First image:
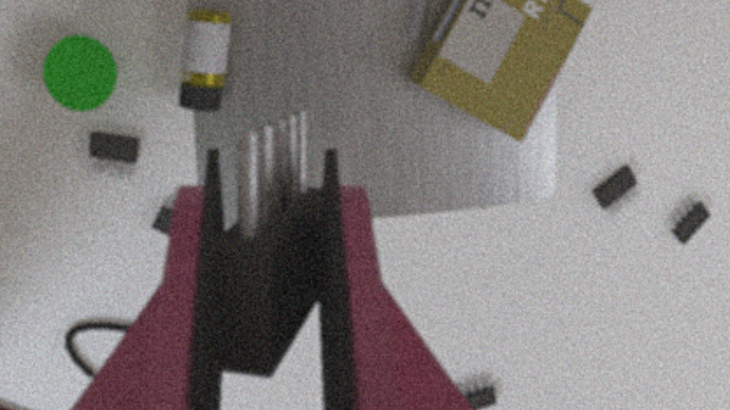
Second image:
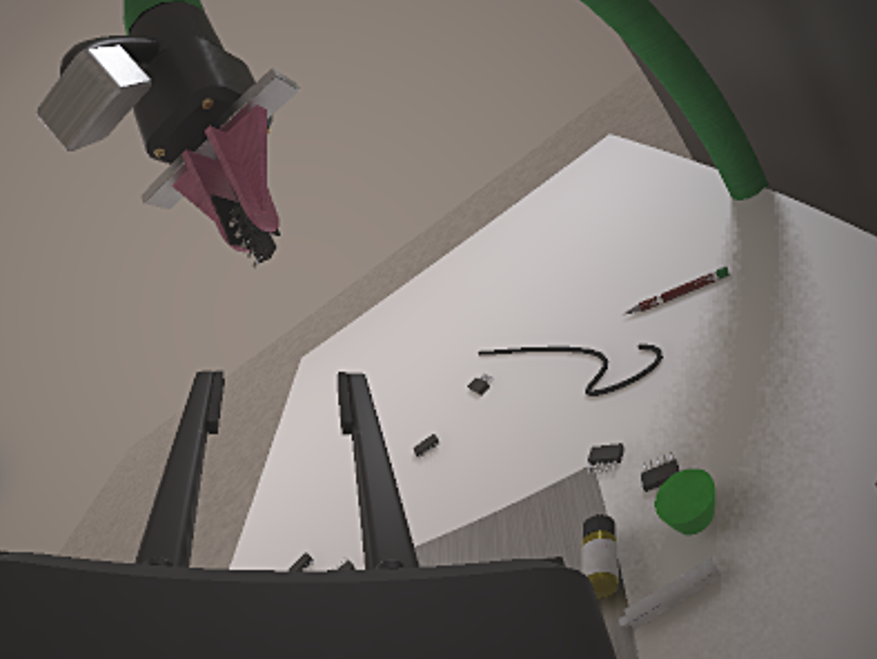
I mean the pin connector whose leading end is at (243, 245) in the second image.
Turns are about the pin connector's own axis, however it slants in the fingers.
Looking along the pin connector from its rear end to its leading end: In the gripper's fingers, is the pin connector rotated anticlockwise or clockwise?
anticlockwise
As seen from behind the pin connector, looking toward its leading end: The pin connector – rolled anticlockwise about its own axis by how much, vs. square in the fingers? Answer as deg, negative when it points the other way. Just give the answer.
15
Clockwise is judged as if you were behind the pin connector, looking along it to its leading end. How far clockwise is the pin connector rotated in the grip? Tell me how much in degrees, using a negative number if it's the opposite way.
-15
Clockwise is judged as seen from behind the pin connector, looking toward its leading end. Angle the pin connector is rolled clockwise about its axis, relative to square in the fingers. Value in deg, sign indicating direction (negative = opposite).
-15
